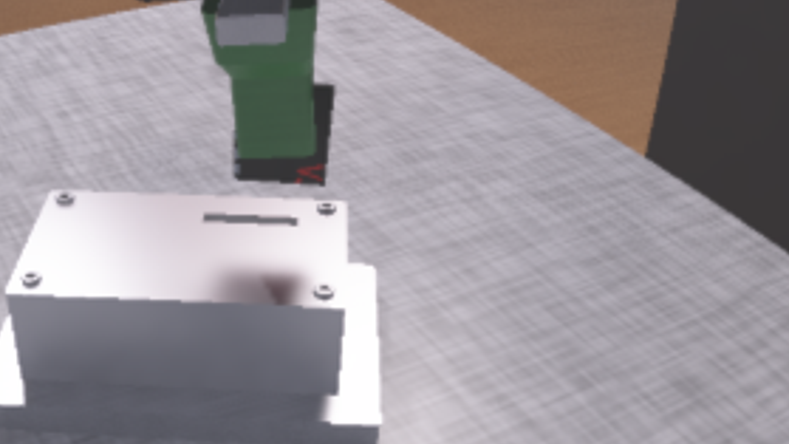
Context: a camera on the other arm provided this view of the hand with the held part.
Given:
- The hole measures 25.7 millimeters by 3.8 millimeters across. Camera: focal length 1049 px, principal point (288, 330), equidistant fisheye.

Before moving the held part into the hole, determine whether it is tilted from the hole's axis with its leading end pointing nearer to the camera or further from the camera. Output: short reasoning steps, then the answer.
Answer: Leading end at (279, 180)
10 mm back along its center line: (280, 151)
If it were straight, that would be at (280, 146)
The difference has a component of 4.1 px nearer to the camera
At about 1.82 px/mm, that's 4.1 / 1.82 = 2.3 mm
Its tail end leans asin(2.3 / 10) = 13° that way, so its leading end points further from the camera
Answer: further
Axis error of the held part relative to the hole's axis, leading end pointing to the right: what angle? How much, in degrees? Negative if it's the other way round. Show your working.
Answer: Leading end at (279, 180)
10 mm back along its center line: (280, 151)
If it were straight, that would be at (280, 146)
The difference has a component of 0.9 px to the right
At about 3.92 px/mm, that's 0.9 / 3.92 = 0.2 mm
Its tail end leans asin(0.2 / 10) = 1° that way, so its leading end points to the left
Answer: -1
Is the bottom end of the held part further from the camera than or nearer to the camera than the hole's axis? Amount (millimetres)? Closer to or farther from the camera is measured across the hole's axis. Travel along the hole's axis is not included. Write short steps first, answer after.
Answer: Leading end at (279, 180), hole at (250, 219)
Gap along the axis ≈ 16.9 mm
Pushed straight in, it lands at (277, 235)
Its miss has a component of 15.5 px nearer to the camera
Scale that way ≈ 1.94 px/mm
Offset = 15.5 / 1.94 = 8.0 mm
Answer: 8.0 mm nearer
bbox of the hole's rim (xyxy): [203, 214, 297, 225]
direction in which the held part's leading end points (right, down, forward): [-0.05, 0.63, 0.77]
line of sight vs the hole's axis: 58°
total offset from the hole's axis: 10.8 mm
